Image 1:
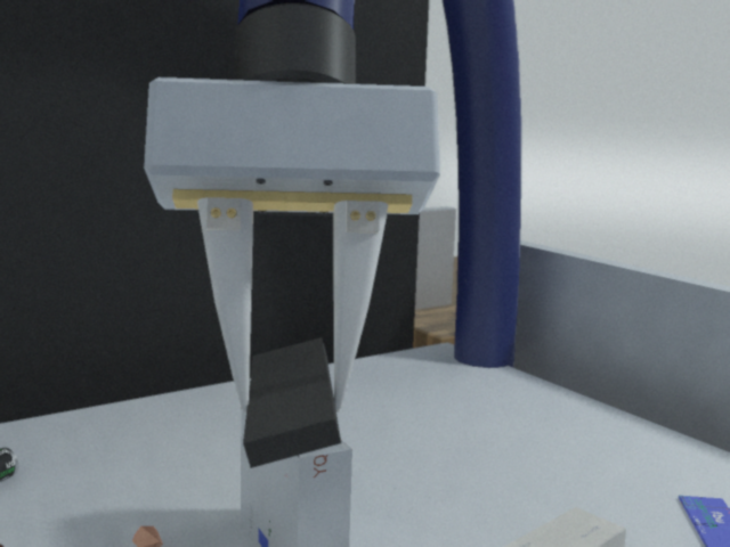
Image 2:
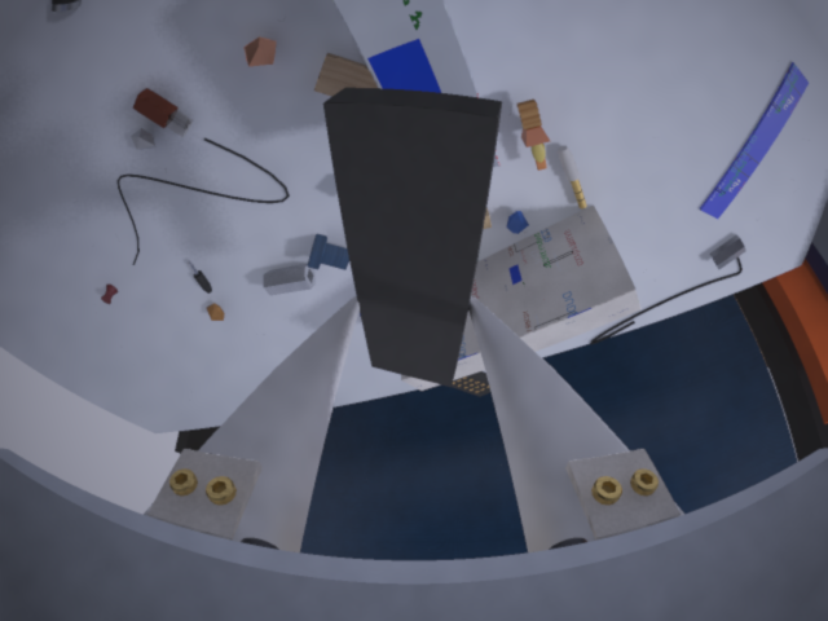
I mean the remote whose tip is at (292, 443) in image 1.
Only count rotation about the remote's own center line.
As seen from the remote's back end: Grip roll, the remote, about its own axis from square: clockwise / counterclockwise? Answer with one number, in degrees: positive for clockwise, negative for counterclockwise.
16
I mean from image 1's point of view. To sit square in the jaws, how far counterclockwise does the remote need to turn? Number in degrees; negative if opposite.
-16
